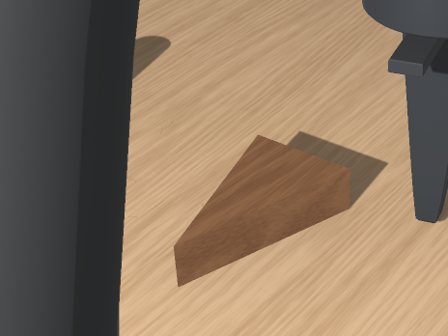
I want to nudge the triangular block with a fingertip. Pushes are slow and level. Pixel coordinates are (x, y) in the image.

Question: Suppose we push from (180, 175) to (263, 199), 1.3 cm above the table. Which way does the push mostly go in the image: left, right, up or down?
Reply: right

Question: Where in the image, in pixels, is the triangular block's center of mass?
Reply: (264, 200)

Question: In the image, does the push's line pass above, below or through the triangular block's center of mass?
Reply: Through it

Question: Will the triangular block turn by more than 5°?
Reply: No.
